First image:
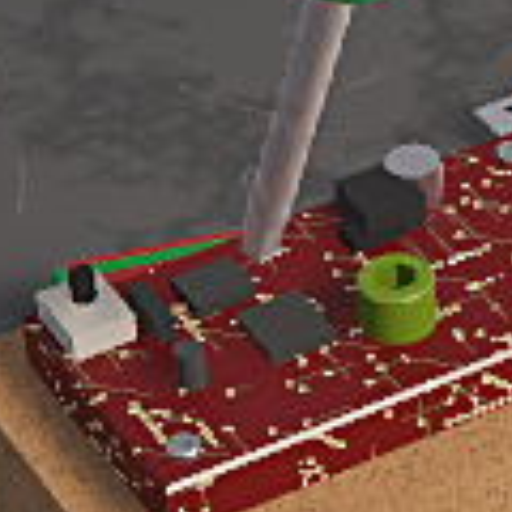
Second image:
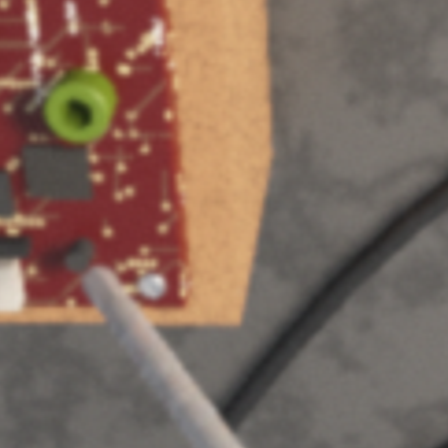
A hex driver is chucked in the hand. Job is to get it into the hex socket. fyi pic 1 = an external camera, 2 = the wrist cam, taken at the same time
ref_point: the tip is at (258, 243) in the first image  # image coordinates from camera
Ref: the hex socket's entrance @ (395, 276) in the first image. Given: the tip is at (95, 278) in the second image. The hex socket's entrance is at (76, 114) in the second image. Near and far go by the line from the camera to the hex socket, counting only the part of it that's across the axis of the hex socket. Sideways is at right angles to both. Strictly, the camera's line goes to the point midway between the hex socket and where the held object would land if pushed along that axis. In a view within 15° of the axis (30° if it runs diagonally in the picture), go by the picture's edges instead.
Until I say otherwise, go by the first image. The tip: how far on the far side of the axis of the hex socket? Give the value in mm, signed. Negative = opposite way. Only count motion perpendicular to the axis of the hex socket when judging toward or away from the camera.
-12.9
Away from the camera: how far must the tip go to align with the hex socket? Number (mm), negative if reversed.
12.9
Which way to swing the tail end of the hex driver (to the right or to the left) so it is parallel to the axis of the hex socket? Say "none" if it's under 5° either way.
Left
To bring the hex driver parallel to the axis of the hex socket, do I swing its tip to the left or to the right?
Right
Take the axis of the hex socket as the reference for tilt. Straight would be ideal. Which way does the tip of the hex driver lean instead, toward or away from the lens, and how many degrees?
Away from the lens, 29.2°
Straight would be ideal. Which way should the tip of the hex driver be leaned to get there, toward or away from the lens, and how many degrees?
Toward the lens, 29.2°
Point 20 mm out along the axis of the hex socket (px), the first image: (386, 152)
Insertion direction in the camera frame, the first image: [0.02, 0.74, 0.67]
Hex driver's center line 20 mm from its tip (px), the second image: (142, 343)
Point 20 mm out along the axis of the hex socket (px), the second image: (49, 167)
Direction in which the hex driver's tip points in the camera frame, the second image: [-0.51, -0.51, 0.69]
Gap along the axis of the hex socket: 17.1 mm
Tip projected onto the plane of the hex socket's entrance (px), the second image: (114, 228)
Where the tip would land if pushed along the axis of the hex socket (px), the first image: (268, 349)
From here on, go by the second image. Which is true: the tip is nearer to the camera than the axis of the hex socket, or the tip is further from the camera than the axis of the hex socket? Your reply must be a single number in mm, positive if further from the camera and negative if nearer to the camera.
16.9
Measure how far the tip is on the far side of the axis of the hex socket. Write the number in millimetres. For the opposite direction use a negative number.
16.9
